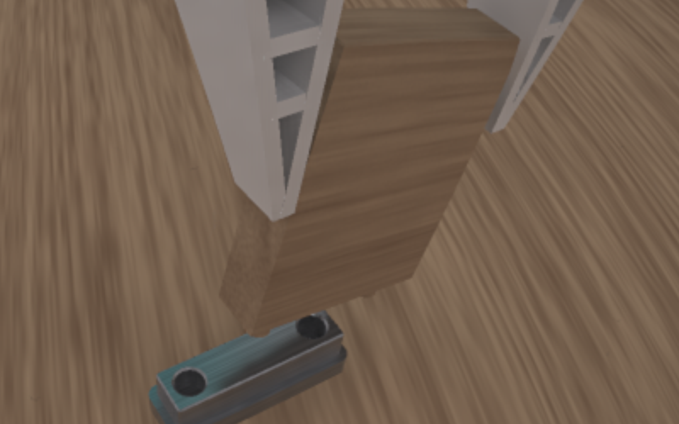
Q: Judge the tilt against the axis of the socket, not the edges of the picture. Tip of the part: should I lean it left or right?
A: Right.
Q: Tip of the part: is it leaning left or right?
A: Left.
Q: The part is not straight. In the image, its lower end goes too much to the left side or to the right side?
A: left
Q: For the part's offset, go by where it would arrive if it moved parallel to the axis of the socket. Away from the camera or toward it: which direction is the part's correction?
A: Toward the camera.
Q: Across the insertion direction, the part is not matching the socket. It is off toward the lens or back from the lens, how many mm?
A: Back from the lens, 12 mm.
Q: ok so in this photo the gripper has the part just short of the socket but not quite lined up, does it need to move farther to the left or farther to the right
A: farther to the left
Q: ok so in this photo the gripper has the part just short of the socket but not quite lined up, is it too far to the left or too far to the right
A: too far to the right
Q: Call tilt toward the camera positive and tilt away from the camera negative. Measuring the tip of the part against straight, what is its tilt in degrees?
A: +6°
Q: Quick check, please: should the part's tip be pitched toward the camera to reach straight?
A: No
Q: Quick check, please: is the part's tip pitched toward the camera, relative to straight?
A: Yes
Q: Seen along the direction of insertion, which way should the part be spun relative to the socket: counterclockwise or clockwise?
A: It should be spun clockwise.
